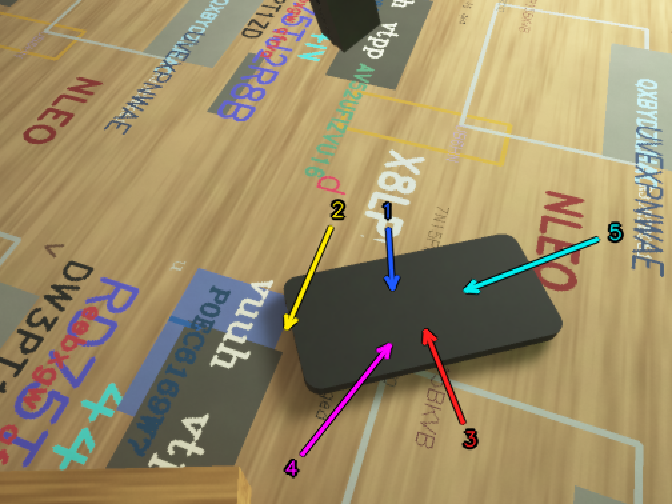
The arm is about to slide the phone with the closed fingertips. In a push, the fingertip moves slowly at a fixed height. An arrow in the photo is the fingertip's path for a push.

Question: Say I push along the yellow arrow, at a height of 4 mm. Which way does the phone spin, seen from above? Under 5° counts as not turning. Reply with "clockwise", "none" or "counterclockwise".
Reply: counterclockwise

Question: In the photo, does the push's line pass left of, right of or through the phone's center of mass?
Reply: Left of it

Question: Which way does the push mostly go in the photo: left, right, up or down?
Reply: down

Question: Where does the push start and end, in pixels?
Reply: From (330, 227) to (286, 327)
